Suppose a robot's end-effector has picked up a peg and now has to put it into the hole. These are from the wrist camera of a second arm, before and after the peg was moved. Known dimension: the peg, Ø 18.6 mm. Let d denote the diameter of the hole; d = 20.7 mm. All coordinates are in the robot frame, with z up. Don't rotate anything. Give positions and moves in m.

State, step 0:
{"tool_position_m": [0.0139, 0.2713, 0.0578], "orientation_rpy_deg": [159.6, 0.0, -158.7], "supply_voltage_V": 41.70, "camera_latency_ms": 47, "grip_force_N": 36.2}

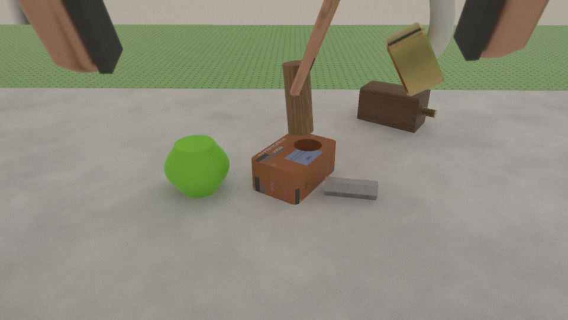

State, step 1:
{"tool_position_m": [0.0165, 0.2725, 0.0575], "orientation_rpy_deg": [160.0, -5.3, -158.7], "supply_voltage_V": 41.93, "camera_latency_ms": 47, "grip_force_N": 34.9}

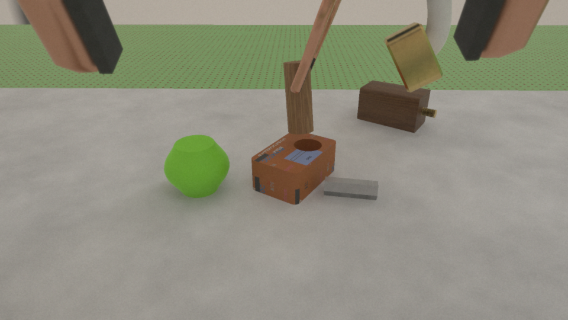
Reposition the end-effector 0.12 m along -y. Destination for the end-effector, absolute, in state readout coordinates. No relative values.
[0.0165, 0.1525, 0.0575]
